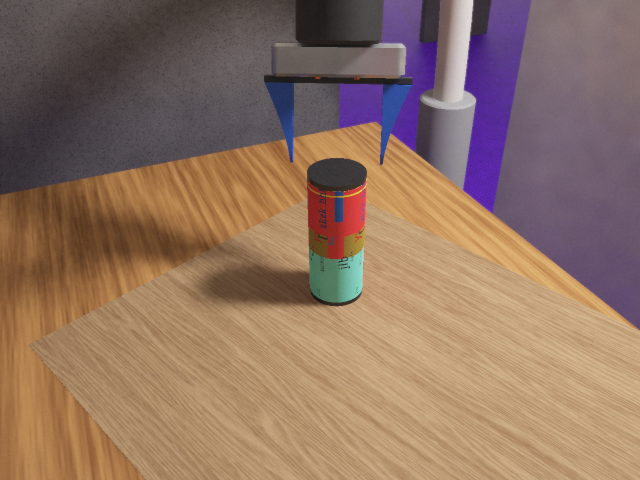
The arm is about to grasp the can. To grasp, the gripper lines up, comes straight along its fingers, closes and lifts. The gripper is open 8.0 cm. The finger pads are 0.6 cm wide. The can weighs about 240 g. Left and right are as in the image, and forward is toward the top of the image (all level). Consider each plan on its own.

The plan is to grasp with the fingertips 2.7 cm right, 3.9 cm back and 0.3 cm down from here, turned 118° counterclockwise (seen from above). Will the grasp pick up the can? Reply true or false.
false

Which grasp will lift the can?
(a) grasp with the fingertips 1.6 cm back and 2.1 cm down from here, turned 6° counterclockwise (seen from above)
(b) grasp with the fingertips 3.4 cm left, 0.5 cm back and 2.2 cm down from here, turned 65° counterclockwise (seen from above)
(a)

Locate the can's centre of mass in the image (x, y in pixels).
(336, 234)

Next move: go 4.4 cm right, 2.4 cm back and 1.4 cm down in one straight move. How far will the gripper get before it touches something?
About 2.2 cm

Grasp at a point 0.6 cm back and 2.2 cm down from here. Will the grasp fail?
Yes

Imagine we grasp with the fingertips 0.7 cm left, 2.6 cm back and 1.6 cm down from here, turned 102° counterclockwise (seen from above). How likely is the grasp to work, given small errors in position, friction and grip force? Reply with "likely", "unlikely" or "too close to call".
likely

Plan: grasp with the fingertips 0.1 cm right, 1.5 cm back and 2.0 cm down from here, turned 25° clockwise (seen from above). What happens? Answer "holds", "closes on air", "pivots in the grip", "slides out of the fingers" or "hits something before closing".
holds

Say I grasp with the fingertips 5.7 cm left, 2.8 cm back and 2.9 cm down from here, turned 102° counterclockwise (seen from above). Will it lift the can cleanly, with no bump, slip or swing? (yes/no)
no

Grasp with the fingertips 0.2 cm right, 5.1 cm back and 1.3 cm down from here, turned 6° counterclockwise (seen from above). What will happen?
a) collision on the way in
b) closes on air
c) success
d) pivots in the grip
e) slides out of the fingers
e

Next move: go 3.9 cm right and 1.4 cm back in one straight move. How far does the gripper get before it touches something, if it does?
About 2.4 cm

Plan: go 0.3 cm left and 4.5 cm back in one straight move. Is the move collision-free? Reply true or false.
true

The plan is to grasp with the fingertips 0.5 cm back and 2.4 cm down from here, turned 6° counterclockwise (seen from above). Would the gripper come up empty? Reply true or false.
true

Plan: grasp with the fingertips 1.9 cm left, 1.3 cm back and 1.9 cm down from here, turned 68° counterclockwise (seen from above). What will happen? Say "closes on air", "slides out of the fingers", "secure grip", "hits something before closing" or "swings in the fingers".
slides out of the fingers
